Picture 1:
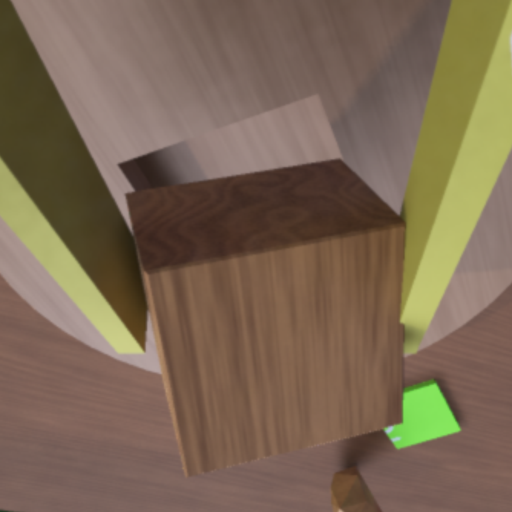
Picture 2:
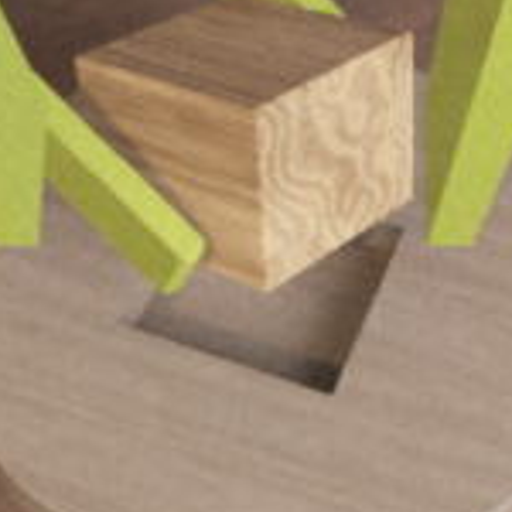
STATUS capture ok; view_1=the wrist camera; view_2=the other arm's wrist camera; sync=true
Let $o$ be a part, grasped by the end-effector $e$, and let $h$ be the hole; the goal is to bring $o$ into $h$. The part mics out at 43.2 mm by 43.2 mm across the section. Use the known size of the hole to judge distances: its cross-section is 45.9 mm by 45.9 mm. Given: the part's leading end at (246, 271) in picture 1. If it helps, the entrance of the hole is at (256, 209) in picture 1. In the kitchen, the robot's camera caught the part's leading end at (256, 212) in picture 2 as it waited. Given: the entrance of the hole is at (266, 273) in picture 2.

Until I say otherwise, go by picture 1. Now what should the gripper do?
Tilt the part's rear end 12° to the left and 17° away from the viewer, pivoting on its leading end. Roll it 19° anticlockwise, as seen from its rear end. Move the part 2 mm to the right. Then guide it straight in.

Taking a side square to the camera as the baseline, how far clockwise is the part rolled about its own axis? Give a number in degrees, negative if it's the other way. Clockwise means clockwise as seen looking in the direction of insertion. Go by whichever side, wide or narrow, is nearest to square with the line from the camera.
18

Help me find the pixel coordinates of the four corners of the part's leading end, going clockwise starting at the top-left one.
(127, 194), (337, 160), (344, 334), (163, 373)

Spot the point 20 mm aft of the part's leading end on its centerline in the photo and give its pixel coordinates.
(270, 317)

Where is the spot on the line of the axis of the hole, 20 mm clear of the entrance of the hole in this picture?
(258, 269)

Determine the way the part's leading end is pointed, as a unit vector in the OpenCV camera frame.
[-0.29, -0.50, 0.81]

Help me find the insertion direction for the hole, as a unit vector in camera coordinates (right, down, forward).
[-0.07, -0.75, 0.66]

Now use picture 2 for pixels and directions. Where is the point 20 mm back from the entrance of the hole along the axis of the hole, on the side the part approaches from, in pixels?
(267, 209)

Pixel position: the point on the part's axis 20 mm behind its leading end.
(250, 117)

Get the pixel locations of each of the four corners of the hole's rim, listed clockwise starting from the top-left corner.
(209, 167), (405, 227), (332, 396), (115, 322)

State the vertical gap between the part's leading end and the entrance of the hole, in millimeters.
21

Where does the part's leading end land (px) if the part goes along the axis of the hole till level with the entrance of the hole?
(256, 279)

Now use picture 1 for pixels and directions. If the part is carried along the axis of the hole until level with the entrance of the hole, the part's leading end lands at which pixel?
(245, 207)
